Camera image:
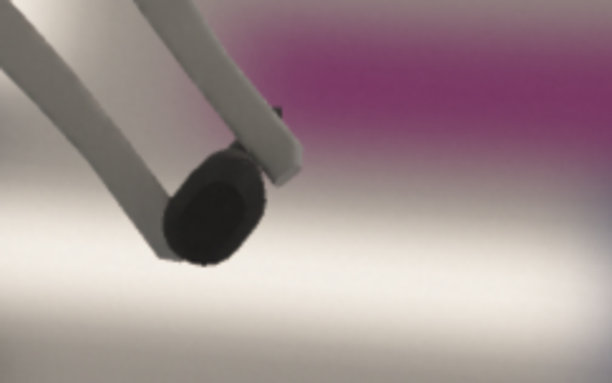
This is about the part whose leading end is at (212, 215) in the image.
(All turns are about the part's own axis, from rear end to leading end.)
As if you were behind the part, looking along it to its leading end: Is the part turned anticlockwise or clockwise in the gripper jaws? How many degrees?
14° clockwise
